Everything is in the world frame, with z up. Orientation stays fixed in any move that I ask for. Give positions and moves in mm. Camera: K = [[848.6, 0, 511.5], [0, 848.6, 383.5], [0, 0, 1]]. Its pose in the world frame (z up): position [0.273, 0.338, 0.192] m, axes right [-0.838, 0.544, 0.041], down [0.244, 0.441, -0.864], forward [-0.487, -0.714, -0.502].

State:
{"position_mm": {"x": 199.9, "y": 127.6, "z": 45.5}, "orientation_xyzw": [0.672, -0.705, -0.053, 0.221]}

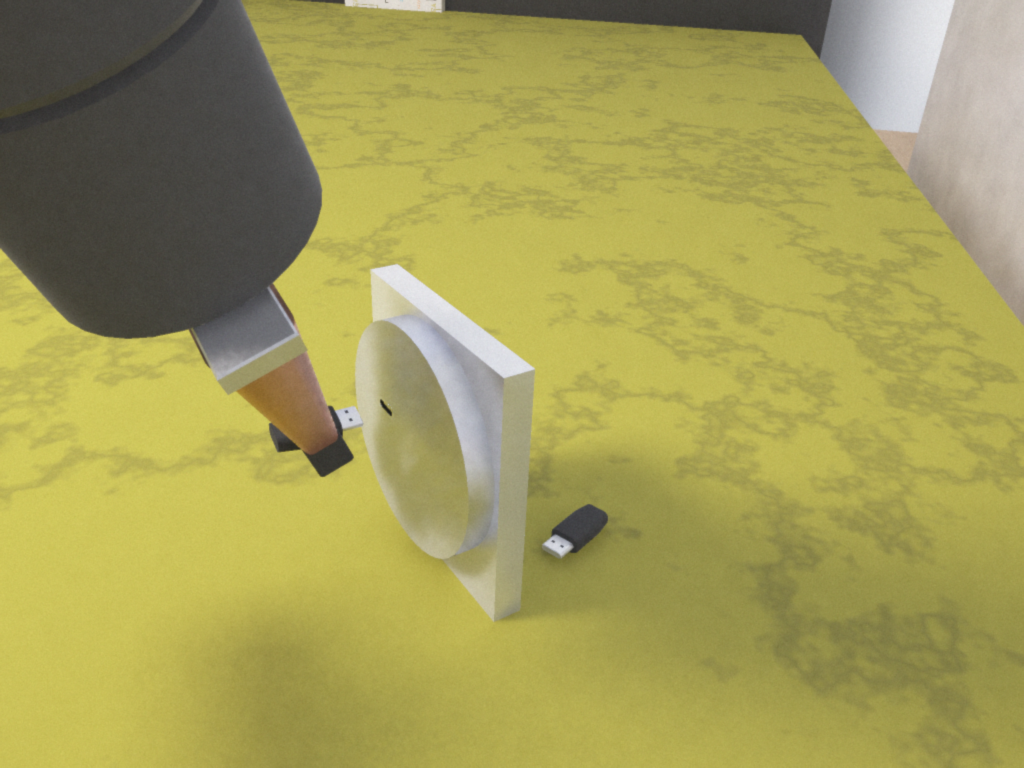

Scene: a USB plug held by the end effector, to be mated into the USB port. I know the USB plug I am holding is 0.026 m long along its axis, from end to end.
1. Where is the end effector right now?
{"x": 199.9, "y": 127.6, "z": 45.5}
